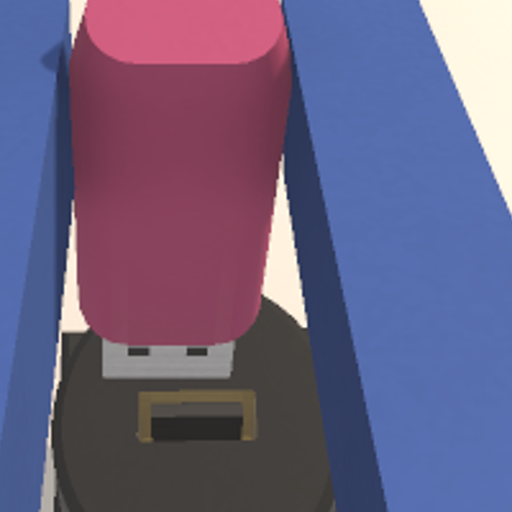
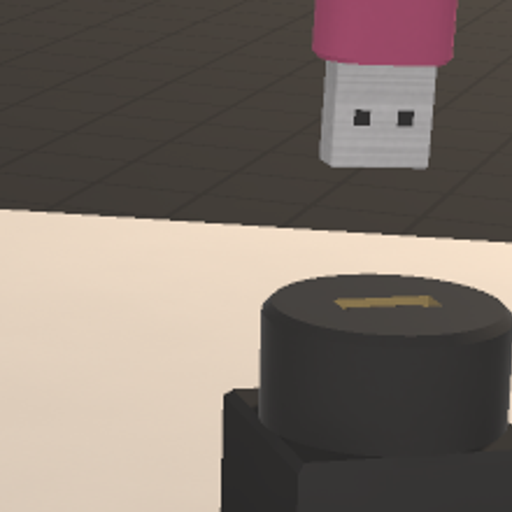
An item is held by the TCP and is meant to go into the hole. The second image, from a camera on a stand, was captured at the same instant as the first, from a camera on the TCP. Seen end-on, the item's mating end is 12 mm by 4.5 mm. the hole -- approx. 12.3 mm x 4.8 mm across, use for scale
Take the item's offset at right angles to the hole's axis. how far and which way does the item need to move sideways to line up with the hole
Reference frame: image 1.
3.0 mm right

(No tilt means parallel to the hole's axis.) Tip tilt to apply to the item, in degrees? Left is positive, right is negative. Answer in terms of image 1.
-2°

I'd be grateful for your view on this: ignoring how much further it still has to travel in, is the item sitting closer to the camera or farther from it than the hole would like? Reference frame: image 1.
closer
